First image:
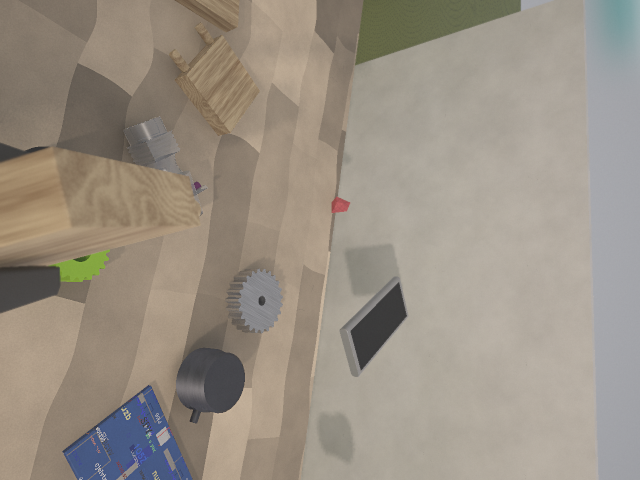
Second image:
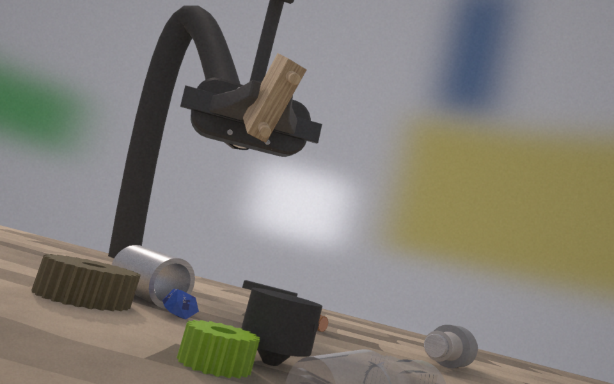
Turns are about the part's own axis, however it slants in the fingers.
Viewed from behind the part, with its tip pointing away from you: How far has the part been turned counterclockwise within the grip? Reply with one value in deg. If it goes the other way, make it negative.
13
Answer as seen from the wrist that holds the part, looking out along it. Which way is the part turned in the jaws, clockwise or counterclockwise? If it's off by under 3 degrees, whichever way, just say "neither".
counterclockwise
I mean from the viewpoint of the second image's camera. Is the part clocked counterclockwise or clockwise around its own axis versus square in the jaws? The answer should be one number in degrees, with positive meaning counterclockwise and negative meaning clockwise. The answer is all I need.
-13
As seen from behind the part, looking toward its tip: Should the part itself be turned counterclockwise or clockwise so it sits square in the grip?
clockwise
